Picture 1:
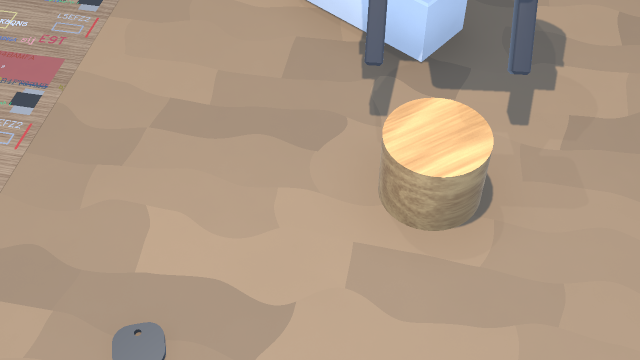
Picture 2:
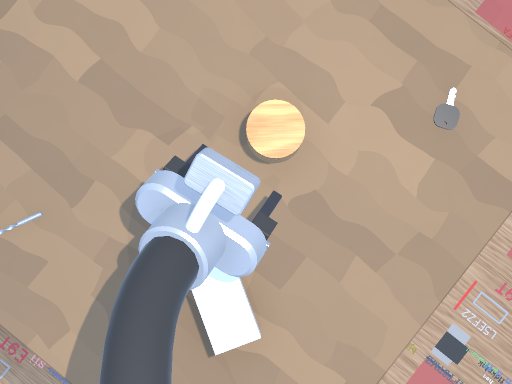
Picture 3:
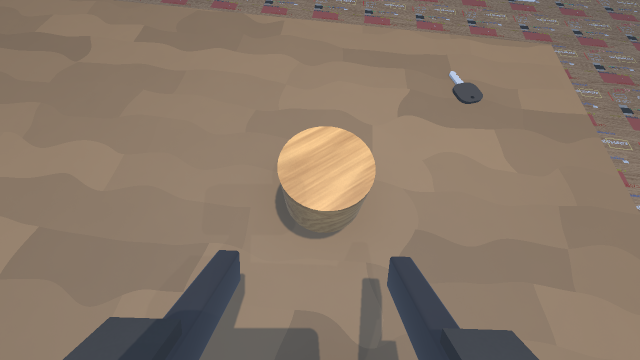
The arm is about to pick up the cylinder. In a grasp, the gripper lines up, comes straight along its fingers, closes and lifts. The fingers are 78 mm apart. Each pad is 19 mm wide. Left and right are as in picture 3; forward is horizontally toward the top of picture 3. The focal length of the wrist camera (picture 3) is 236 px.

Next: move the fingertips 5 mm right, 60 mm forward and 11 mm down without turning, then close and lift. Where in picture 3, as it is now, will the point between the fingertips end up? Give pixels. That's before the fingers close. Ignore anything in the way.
(322, 177)

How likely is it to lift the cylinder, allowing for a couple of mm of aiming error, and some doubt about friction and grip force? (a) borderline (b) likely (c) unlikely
b
